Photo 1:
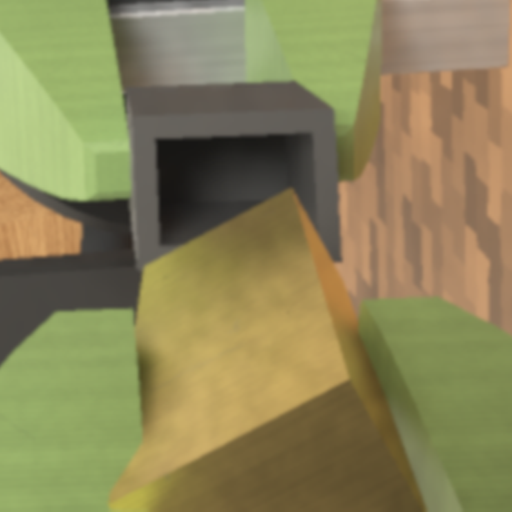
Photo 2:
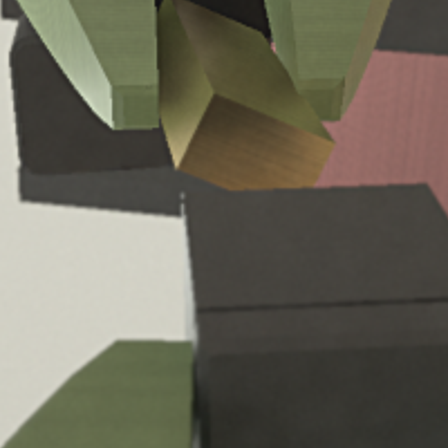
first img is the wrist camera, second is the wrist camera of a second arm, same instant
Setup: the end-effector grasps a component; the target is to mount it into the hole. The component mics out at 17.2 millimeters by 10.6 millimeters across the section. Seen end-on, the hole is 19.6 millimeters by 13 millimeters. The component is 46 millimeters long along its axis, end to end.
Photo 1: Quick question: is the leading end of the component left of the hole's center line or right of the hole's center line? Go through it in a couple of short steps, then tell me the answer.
Tip at (243, 273), hole at (236, 189)
Gap along the axis ≈ 24.1 mm
Pushed straight in, it lands at (218, 216)
Its miss has a component of 18.6 px left
Scale that way ≈ 8.11 px/mm
Offset = 18.6 / 8.11 = 2.3 mm
=> left
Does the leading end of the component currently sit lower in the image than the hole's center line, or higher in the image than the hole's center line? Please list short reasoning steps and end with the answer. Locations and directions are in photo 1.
Tip at (243, 273), hole at (236, 189)
Gap along the axis ≈ 24.1 mm
Pushed straight in, it lands at (218, 216)
Its miss has a component of 27.2 px down in the image
Scale that way ≈ 8.27 px/mm
Offset = 27.2 / 8.27 = 3.3 mm
=> lower
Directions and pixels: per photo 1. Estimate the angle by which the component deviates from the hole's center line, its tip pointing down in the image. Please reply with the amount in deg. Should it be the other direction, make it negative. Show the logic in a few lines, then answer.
Tip at (243, 273)
30 mm back along its center line: (257, 406)
If it were straight, that would be at (294, 390)
The difference has a component of 16.6 px down in the image
At about 13.63 px/mm, that's 16.6 / 13.63 = 1.2 mm
Its tail end leans asin(1.2 / 30) = 2° that way, so its tip points up in the image
=> -2
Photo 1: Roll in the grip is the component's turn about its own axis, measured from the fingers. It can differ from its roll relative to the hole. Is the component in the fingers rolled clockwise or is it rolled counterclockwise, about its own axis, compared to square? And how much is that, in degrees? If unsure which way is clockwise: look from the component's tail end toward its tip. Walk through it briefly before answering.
Across its tip, its midline runs from (169, 312) to (317, 234)
Square in the fingers, that would run from (159, 274) to (328, 273)
So it's rolled about 27° counterclockwise
=> counterclockwise, 27°
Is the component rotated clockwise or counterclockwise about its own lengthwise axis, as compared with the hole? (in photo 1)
counterclockwise
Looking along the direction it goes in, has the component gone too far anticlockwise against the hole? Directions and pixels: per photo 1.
Yes
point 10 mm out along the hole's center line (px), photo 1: (247, 208)
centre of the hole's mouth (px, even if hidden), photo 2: (305, 272)
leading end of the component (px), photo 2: (256, 156)
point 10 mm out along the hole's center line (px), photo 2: (292, 230)
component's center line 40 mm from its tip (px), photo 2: (206, 52)
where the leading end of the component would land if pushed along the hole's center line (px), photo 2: (281, 244)
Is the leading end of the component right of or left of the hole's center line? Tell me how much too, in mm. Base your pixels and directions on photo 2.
left, 1.5 mm
